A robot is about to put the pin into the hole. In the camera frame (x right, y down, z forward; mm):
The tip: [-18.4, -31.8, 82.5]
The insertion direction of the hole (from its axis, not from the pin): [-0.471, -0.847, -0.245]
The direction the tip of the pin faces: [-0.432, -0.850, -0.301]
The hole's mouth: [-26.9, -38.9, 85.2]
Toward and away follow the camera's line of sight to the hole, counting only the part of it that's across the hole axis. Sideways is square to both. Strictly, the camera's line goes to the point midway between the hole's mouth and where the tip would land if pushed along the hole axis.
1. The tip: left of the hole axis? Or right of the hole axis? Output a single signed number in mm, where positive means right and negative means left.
3.8

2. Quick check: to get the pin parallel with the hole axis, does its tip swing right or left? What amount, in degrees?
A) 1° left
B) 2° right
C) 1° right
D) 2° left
D

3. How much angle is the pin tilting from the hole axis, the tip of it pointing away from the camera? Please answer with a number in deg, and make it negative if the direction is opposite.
-3

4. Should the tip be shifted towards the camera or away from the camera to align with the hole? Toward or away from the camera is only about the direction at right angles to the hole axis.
away
